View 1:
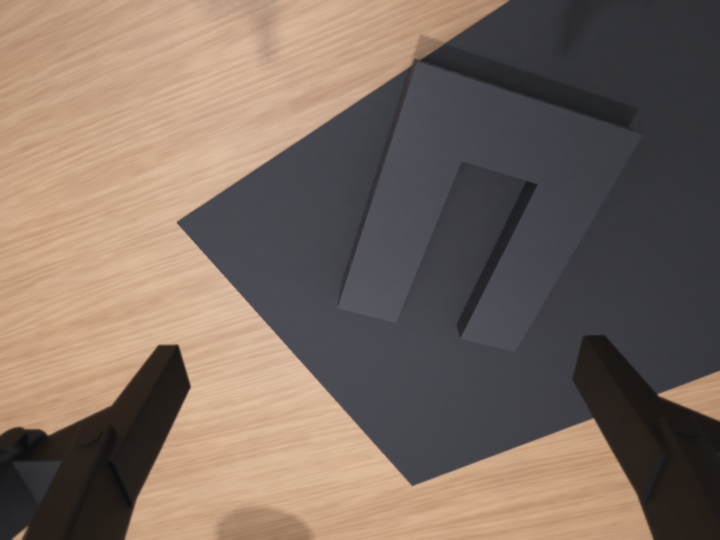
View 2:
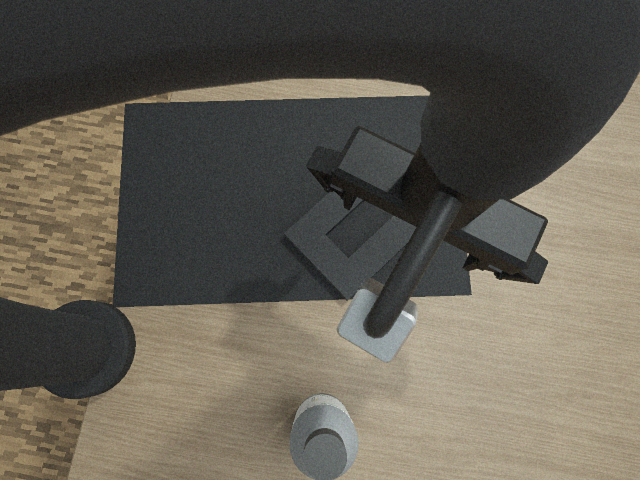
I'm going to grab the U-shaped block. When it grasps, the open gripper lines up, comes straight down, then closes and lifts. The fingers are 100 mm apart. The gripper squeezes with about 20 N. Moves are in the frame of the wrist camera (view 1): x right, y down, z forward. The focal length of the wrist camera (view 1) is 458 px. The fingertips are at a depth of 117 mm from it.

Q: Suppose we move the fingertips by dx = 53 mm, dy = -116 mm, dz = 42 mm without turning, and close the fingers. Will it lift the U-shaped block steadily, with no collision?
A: No.

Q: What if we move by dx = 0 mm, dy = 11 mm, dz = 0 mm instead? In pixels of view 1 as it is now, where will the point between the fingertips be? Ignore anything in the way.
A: (378, 406)

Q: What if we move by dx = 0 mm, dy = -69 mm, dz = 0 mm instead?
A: (378, 92)

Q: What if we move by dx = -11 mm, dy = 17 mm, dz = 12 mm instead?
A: (336, 414)

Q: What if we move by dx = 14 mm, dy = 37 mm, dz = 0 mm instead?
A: (431, 509)
